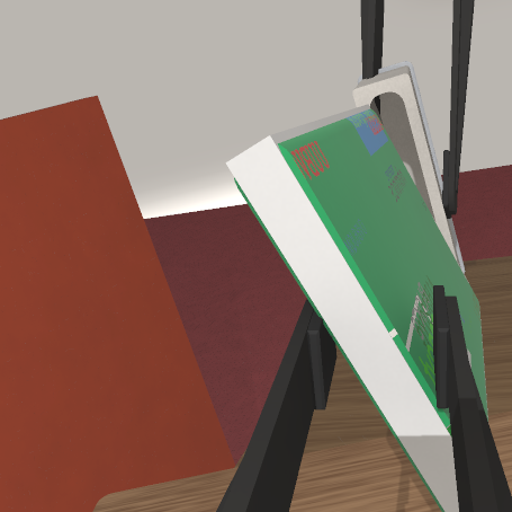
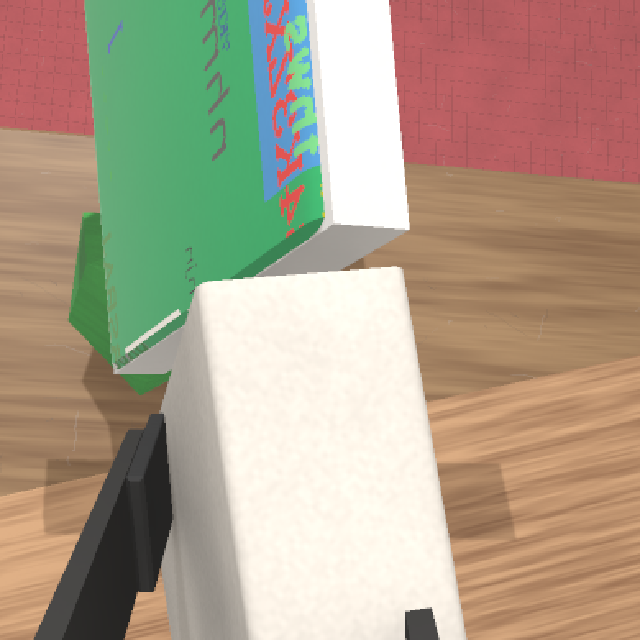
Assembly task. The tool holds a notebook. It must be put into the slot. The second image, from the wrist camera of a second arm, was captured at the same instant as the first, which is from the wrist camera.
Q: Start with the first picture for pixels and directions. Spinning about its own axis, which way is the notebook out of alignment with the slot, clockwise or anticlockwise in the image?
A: It's out anticlockwise.
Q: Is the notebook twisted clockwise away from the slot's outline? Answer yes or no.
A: No
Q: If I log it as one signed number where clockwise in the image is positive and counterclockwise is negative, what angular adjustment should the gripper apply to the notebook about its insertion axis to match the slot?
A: 14°
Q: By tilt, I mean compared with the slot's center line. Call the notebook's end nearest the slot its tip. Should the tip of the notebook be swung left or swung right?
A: It should be swung left.
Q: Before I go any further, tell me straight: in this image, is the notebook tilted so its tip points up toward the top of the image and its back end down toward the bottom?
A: No
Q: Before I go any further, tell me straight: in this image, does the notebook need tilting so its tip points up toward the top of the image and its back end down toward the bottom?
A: Yes
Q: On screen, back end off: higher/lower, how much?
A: Higher, 4°
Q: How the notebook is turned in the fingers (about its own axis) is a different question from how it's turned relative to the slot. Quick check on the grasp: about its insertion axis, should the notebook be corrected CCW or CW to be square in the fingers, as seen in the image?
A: CW
